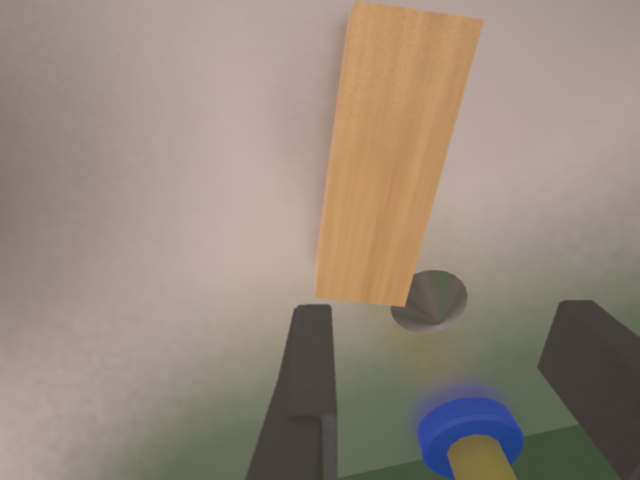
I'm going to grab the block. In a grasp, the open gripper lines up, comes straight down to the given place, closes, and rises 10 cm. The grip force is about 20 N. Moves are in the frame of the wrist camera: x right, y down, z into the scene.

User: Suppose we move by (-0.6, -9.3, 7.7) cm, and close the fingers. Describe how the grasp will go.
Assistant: A finger hits the block on the way in.
